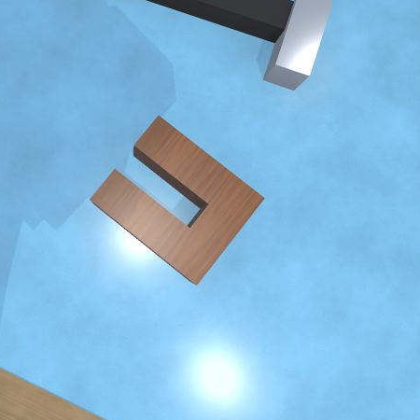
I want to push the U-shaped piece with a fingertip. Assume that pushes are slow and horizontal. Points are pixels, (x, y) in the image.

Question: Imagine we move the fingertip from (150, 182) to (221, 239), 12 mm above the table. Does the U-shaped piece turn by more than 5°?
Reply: No
